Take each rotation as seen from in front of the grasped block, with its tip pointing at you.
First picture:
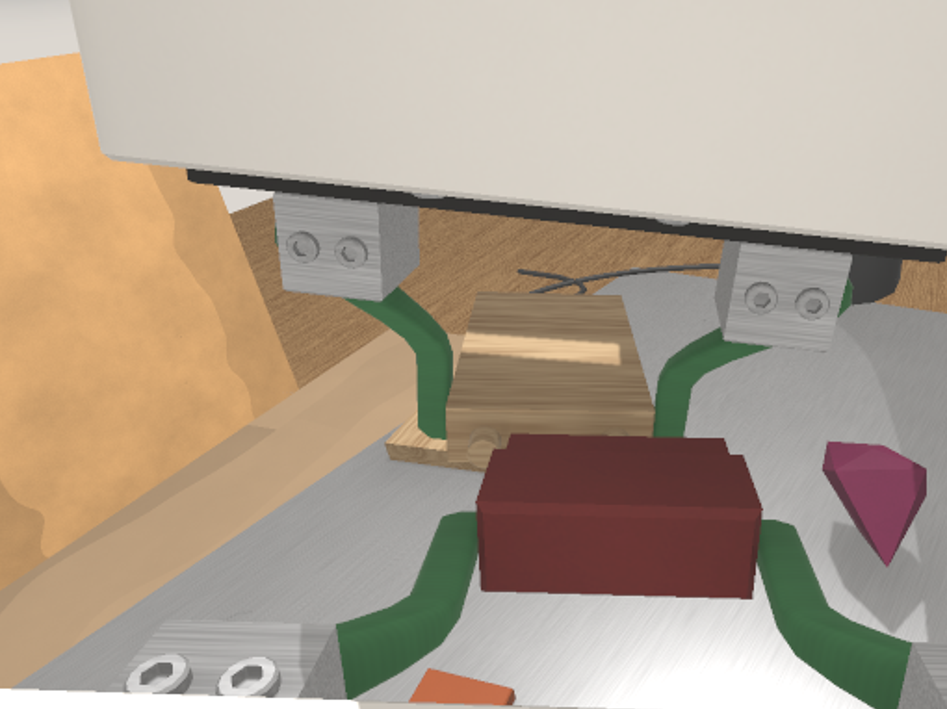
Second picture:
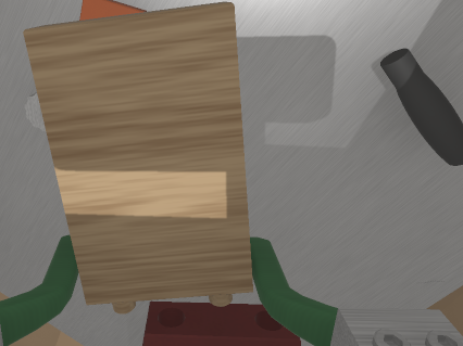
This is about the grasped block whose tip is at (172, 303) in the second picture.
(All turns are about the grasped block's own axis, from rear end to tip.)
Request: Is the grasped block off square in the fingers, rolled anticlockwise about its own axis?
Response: Yes
